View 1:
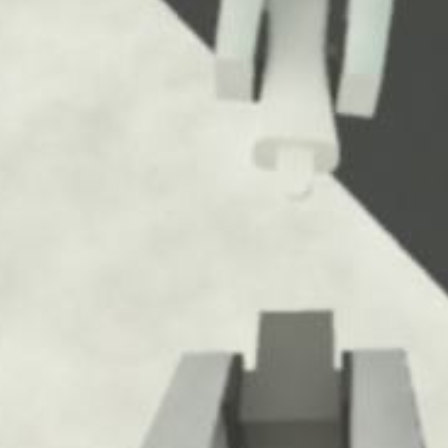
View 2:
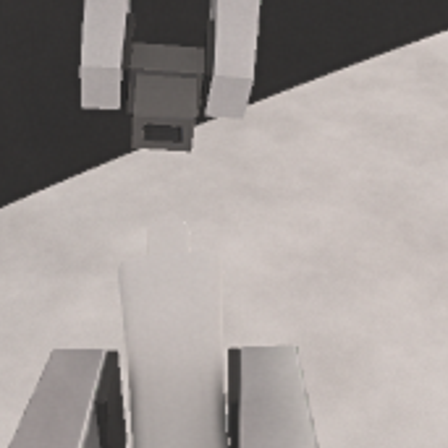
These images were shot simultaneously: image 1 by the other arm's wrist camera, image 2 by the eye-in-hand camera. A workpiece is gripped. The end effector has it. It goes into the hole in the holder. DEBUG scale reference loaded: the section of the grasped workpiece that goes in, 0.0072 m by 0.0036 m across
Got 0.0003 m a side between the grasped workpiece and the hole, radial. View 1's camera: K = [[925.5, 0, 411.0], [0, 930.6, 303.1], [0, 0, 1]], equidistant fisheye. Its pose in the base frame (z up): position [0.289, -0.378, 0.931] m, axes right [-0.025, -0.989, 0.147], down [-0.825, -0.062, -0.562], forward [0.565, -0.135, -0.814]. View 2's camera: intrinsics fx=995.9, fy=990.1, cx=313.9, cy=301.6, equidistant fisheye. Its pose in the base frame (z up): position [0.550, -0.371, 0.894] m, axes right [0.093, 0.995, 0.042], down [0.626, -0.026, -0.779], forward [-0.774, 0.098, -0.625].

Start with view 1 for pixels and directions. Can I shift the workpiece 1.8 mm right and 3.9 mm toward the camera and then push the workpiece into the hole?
Not yet. That move goes the wrong way. Swing the workpiece's tail end 3° right, pivoting on its tip. Twist it 9° clockwise, as seen from its tail end. Move the workpiece 1.8 mm right and 3.9 mm away from the camera. Then slide it straight in.
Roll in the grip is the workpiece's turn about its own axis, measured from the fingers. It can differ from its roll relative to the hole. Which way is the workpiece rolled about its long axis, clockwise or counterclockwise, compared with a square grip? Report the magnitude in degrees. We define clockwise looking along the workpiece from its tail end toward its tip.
0°
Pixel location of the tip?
[295, 197]
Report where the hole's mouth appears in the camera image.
[298, 326]
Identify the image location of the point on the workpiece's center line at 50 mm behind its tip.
[295, 58]
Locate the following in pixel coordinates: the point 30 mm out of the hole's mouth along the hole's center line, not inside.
[304, 210]
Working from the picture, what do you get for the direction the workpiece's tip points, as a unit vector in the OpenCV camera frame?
[0.10, 0.73, -0.68]
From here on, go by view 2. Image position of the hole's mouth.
[162, 134]
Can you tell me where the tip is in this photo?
[168, 218]
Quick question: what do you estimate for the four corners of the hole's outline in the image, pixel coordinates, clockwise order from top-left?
[143, 124], [183, 127], [181, 143], [142, 141]
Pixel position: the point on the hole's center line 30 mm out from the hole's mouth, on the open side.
[158, 237]
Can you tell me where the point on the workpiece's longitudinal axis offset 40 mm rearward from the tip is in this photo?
[177, 401]
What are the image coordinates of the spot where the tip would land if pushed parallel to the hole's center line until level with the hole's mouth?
[171, 118]
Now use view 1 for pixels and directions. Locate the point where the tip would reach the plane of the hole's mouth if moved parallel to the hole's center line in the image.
[288, 310]
